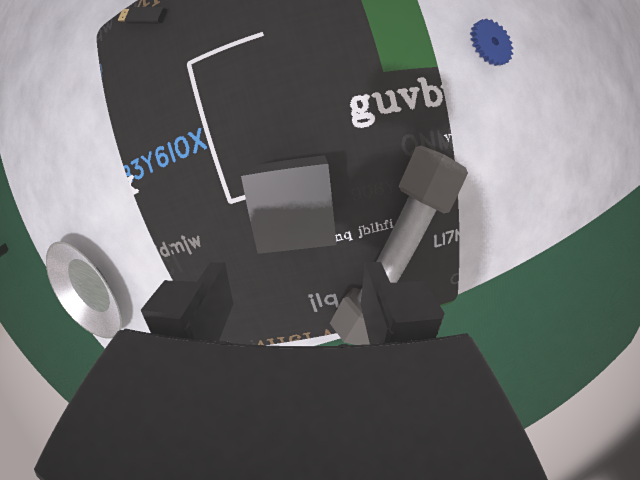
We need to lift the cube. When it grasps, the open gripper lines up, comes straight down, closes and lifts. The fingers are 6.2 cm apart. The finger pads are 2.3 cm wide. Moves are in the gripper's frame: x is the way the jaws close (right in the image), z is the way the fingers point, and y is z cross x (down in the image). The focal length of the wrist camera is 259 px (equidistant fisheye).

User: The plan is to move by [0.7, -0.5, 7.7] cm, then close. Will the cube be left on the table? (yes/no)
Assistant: yes

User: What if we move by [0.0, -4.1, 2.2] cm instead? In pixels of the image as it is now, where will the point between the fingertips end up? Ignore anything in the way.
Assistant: [295, 184]

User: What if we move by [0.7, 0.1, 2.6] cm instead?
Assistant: [311, 258]
